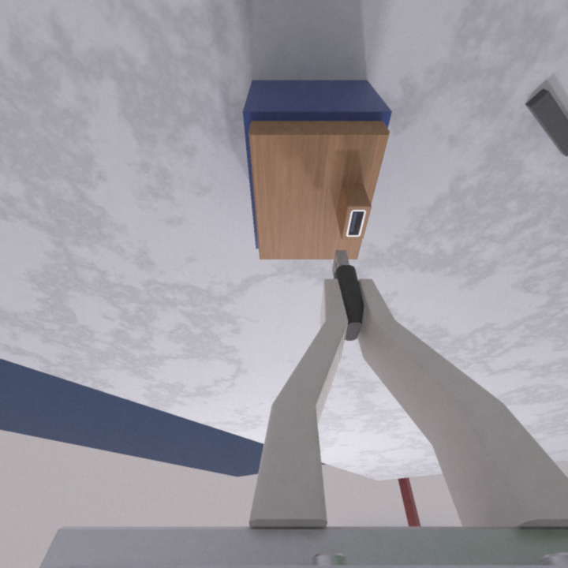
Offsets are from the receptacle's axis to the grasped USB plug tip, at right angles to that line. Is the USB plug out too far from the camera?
Yes
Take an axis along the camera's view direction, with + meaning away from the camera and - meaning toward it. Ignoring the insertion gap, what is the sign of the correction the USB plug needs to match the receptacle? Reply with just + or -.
-
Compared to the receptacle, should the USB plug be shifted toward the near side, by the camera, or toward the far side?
Toward the near side, 8 mm.
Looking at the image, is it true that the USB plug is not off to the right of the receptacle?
Yes
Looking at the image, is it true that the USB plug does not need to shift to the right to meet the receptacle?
No
